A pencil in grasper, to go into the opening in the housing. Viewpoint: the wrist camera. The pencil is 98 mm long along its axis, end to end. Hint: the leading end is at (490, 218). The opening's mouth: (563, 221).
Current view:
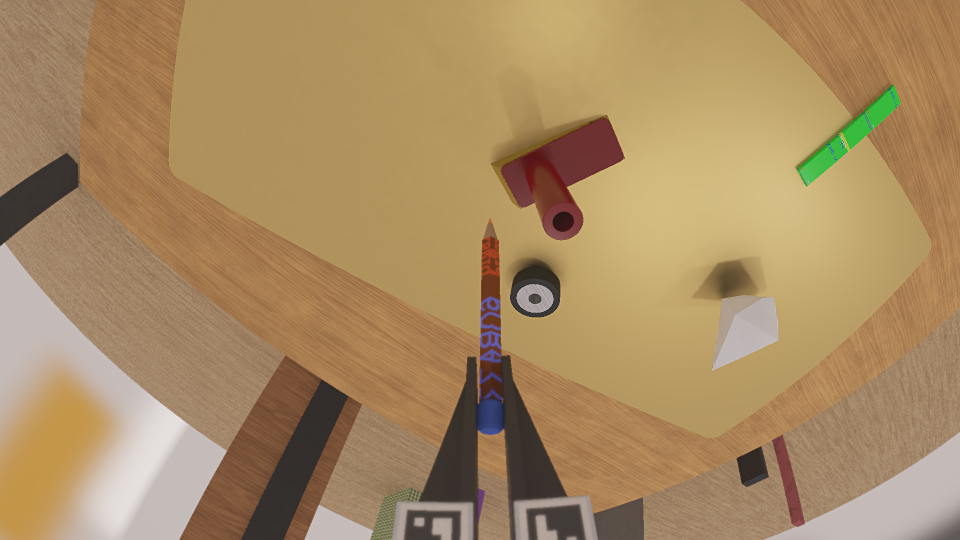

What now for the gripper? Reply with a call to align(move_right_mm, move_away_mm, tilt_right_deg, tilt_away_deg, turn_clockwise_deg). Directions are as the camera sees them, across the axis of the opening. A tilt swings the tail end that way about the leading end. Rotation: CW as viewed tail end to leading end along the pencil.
align(31.9, 11.3, 6, -16, 0)
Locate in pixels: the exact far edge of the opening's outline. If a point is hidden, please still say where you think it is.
(565, 231)
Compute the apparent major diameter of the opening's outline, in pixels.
22
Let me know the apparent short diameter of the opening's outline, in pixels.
20
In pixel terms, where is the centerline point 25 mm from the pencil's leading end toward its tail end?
(490, 258)
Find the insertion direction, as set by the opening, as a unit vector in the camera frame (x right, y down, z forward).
[-0.01, -0.51, 0.86]
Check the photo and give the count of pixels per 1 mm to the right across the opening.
2.1
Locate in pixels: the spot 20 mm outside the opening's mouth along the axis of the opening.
(572, 241)
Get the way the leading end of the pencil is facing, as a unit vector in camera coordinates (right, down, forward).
[0.01, -0.73, 0.68]
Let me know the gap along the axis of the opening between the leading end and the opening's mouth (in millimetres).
0.7
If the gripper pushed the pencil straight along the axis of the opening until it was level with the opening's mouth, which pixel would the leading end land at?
(490, 218)
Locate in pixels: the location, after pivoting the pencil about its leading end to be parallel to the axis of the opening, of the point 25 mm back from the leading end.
(491, 243)
